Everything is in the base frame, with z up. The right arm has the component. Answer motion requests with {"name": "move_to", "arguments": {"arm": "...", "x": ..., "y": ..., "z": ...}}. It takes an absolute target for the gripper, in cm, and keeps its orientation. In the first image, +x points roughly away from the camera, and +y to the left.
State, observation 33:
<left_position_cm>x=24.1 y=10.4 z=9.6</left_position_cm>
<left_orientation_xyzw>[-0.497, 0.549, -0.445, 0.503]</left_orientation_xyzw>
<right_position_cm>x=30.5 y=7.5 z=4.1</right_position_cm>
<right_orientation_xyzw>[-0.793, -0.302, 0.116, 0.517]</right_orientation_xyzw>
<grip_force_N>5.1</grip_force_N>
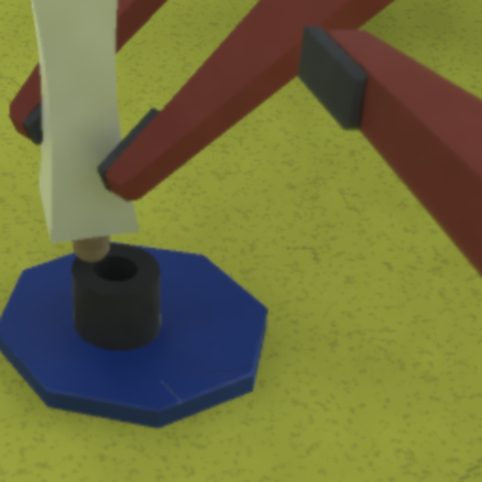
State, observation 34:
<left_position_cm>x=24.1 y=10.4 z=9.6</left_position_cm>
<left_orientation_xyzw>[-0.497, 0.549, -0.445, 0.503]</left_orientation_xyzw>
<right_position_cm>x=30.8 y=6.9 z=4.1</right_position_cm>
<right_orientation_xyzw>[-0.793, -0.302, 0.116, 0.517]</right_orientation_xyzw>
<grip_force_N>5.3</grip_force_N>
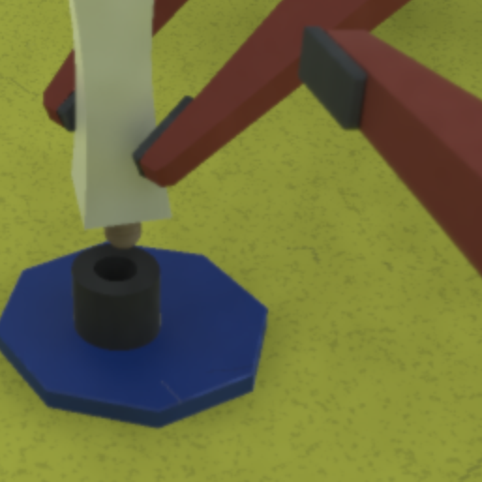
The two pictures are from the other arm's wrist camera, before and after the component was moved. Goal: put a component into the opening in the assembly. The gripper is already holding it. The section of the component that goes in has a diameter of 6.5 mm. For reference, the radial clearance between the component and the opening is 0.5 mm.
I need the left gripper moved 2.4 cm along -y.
{"name": "move_to", "arguments": {"arm": "left", "x": 24.1, "y": 8.0, "z": 9.6}}
